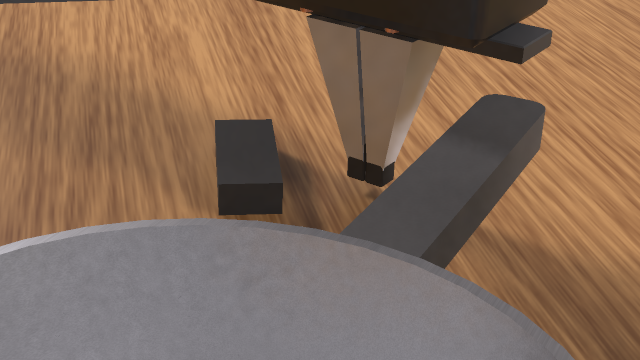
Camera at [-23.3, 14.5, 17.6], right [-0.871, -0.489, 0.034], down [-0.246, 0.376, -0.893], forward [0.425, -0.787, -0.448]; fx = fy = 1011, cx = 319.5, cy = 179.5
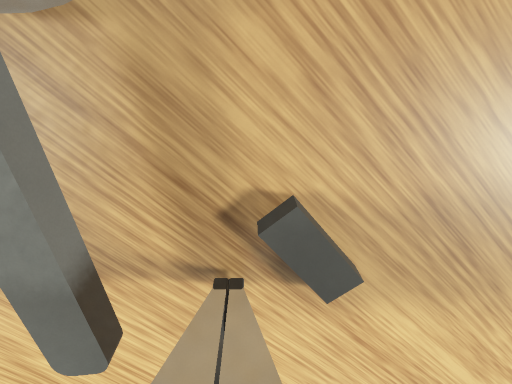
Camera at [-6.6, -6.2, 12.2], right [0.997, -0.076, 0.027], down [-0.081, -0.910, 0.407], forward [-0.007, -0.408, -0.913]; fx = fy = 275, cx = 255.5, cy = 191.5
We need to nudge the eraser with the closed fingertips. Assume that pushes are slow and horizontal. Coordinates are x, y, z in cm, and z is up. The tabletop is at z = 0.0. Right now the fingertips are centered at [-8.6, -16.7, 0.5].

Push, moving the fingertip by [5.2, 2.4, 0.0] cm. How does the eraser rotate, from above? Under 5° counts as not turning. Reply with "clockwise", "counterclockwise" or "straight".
clockwise

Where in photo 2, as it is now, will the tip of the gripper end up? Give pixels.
[326, 238]

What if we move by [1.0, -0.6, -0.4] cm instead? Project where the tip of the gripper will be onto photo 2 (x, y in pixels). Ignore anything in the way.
[249, 285]

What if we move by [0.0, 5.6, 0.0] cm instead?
[215, 190]

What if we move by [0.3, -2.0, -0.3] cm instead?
[239, 306]

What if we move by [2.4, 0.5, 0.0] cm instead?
[273, 273]
